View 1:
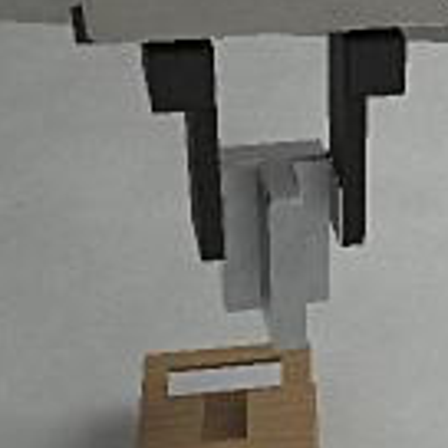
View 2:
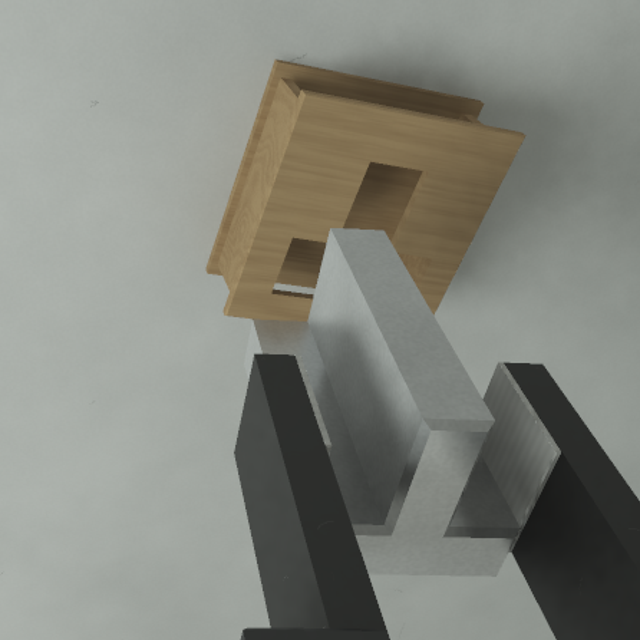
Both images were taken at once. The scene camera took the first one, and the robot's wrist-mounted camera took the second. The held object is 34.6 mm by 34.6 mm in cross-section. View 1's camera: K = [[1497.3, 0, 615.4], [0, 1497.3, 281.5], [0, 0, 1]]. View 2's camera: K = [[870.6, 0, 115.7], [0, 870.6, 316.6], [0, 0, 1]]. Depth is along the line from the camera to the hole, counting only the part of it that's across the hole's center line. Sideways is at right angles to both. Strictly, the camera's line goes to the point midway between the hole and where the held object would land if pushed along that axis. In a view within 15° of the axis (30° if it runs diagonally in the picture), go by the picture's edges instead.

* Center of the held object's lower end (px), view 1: (280, 319)
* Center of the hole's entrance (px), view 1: (224, 400)
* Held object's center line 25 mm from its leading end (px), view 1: (279, 258)
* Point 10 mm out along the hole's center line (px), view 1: (220, 379)
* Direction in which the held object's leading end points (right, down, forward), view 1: [-0.11, 0.80, 0.59]
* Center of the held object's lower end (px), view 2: (336, 298)
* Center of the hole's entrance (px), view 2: (368, 238)
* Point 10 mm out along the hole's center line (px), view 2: (383, 258)
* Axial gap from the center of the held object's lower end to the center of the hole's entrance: 0.0360 m
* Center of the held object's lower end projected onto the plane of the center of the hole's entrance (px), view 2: (287, 218)
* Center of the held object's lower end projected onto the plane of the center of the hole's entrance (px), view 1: (292, 397)
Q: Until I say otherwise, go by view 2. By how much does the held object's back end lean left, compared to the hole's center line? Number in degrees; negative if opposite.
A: 5
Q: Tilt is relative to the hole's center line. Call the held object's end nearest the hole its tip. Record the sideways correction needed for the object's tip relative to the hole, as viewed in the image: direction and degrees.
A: Left, 5°
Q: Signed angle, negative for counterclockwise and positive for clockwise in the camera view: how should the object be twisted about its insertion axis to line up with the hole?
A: 9°
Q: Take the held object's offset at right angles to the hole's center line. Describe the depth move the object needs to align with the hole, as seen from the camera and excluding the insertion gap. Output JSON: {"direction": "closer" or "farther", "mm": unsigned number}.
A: {"direction": "farther", "mm": 18.7}
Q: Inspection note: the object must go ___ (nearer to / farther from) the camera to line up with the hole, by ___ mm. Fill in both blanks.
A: Farther from, 18.7 mm
